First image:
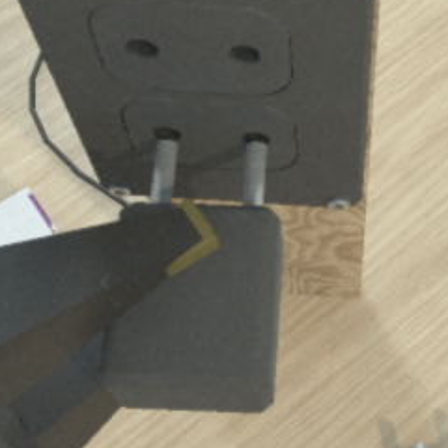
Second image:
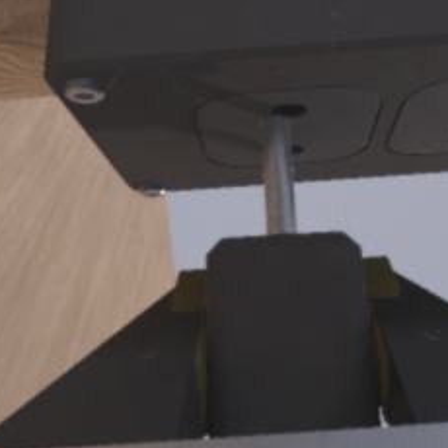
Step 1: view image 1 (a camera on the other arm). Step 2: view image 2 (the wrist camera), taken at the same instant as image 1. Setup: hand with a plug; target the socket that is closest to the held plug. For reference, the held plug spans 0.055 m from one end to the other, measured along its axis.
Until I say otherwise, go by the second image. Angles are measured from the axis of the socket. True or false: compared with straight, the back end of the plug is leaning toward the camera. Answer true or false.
false
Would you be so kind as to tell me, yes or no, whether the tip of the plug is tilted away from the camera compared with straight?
No
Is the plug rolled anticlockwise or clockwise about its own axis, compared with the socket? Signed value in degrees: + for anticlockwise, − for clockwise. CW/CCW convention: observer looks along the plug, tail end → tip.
1
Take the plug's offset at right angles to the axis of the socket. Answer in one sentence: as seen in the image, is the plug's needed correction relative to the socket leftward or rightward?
Its needed correction is rightward.
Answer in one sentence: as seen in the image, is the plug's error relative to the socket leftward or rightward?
Its error is leftward.
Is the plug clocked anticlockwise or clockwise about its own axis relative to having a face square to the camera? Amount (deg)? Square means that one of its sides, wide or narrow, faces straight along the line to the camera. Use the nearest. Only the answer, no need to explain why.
0°
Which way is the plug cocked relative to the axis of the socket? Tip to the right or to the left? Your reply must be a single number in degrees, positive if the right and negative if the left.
1
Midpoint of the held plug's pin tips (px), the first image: (212, 143)
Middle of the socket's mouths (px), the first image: (211, 137)
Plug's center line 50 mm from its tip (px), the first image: (190, 372)
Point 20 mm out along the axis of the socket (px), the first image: (199, 223)
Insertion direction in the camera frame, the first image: [0.07, -0.90, 0.42]
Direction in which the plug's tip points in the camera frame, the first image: [0.04, -0.91, 0.41]
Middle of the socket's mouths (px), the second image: (287, 132)
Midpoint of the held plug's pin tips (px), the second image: (275, 136)
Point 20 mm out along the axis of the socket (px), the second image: (298, 258)
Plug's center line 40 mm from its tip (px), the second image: (293, 413)
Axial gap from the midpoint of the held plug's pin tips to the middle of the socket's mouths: 0 mm
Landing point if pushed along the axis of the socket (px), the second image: (275, 133)
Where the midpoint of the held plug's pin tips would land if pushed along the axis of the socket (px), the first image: (212, 141)
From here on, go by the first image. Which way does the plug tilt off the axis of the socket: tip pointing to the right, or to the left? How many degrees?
Left, 2°
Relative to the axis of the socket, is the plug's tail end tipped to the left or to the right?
Right
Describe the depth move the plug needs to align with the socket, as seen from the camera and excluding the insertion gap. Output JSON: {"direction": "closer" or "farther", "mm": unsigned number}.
{"direction": "closer", "mm": 2}
